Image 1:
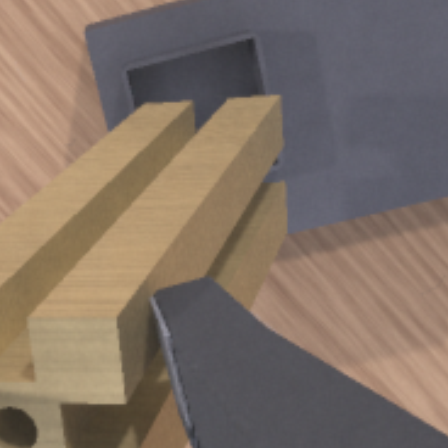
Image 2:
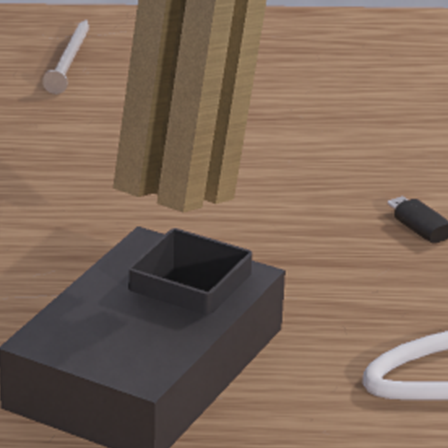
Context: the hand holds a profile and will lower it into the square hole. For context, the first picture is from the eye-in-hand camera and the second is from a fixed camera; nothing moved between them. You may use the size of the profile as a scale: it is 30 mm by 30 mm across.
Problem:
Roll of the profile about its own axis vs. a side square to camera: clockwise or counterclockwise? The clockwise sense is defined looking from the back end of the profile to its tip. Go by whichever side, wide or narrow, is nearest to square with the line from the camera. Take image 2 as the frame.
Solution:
clockwise
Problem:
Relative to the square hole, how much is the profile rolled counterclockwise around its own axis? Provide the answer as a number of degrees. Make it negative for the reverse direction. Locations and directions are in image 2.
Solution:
-8
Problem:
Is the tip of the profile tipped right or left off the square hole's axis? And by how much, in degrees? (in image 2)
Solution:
left, 7 degrees
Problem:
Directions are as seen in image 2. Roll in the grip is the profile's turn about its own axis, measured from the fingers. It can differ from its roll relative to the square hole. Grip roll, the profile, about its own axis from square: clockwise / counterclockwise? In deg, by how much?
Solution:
clockwise, 9 degrees
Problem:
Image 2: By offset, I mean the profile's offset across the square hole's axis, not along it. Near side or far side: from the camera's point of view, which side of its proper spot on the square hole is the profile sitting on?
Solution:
Far side
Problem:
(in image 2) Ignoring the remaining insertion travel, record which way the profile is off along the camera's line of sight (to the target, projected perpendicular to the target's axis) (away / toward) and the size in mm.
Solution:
Away, 3.9 mm
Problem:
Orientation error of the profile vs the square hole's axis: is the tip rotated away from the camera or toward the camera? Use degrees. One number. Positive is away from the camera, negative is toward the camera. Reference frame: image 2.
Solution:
-14
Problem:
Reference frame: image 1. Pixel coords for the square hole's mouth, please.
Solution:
[203, 117]
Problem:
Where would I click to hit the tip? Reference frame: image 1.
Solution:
[215, 167]
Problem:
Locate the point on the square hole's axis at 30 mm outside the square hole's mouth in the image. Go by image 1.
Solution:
[212, 138]
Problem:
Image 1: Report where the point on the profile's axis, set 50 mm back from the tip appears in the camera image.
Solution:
[164, 233]
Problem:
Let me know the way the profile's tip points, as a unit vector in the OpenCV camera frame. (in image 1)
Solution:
[0.32, -0.38, 0.87]
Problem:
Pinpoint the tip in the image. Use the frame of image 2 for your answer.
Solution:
[173, 193]
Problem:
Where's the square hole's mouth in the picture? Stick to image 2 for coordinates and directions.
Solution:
[190, 260]
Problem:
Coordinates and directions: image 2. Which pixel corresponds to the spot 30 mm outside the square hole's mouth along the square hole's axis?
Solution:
[193, 183]
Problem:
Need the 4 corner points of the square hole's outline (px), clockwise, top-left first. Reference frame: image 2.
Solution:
[131, 268], [174, 229], [249, 252], [208, 292]
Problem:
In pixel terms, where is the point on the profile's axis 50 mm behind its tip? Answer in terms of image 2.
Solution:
[195, 48]
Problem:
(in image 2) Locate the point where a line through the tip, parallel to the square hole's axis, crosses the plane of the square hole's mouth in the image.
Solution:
[172, 253]
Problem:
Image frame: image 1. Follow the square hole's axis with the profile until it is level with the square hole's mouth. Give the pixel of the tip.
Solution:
[208, 149]
